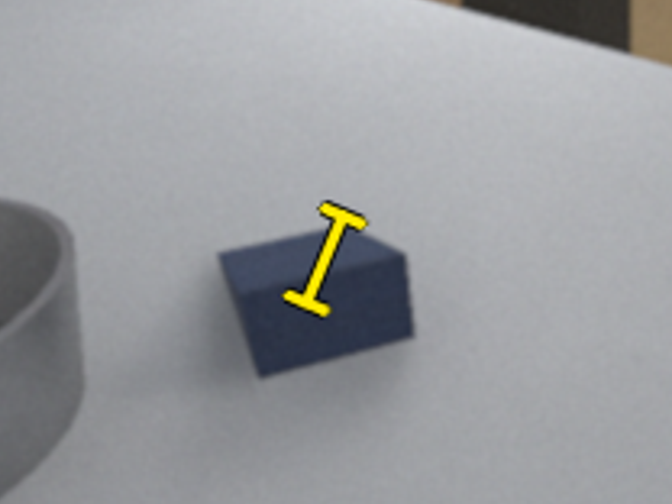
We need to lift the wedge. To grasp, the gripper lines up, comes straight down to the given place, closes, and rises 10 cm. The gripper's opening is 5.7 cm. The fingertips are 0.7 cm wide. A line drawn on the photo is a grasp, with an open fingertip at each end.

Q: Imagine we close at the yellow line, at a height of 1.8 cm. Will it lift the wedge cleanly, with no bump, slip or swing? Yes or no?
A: No
